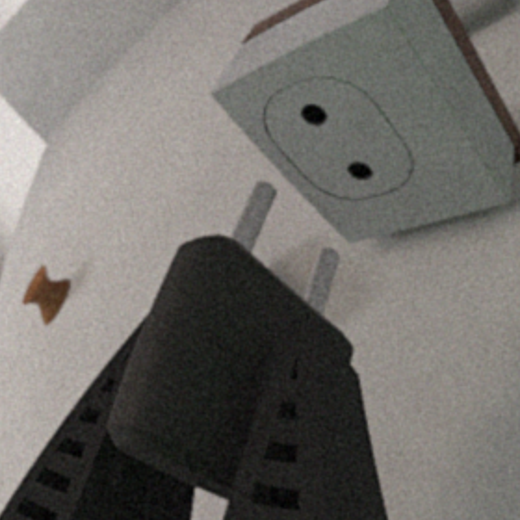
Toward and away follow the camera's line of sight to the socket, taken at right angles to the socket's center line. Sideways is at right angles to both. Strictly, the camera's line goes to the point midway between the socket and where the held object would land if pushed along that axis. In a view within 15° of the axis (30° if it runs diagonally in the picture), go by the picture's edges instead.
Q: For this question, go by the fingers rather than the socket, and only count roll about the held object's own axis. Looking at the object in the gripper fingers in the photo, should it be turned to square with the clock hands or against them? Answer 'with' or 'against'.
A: with
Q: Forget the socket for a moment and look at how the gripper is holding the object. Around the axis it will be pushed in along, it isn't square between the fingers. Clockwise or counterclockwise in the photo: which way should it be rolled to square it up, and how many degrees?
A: clockwise, 17 degrees
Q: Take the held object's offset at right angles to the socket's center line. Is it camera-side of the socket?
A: Yes.
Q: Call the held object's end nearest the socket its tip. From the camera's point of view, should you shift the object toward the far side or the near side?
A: The far side
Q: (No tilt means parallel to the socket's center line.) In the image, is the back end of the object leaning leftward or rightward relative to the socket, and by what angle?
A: Leftward, 2°
